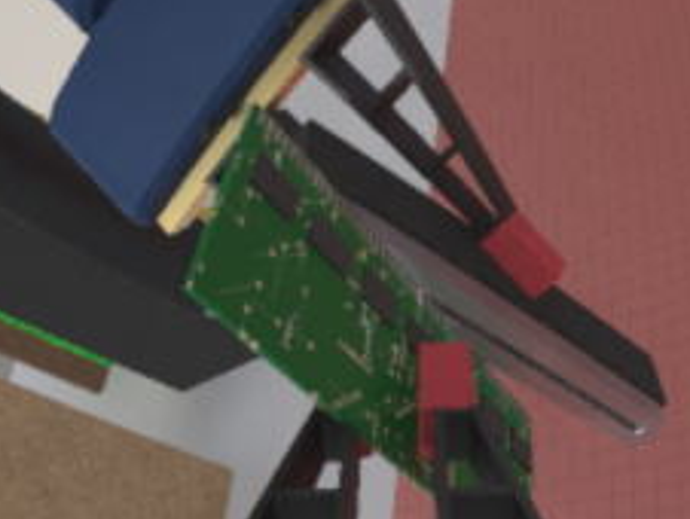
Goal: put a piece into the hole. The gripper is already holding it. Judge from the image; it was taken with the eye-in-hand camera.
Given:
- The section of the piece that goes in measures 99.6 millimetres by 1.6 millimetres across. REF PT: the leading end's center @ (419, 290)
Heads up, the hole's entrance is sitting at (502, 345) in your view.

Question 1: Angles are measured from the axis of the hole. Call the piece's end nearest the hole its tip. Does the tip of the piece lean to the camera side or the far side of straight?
It leans to the camera side, by 6°.
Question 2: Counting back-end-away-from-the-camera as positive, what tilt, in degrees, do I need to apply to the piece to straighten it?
-6 degrees
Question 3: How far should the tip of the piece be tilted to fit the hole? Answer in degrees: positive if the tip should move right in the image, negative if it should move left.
-7°
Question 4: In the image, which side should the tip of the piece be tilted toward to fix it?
Left
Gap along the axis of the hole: 2 mm
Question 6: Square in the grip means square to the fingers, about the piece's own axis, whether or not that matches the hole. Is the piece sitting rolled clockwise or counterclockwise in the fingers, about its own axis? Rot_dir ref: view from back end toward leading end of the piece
Counterclockwise
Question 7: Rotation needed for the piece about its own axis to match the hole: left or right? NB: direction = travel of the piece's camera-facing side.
Left
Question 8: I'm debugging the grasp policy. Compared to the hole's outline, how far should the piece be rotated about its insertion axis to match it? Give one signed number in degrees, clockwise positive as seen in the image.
-18°
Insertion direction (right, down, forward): [-0.05, -0.74, 0.67]
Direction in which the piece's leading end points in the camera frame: [0.05, -0.81, 0.58]
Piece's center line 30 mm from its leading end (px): (410, 423)
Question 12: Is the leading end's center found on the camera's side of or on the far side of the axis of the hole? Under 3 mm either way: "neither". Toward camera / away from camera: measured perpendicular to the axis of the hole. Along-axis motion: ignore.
Camera's side
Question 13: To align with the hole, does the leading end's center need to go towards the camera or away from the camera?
Away
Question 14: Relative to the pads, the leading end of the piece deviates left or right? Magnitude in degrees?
Right, 4°
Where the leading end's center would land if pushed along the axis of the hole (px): (418, 282)
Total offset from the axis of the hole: 26 mm
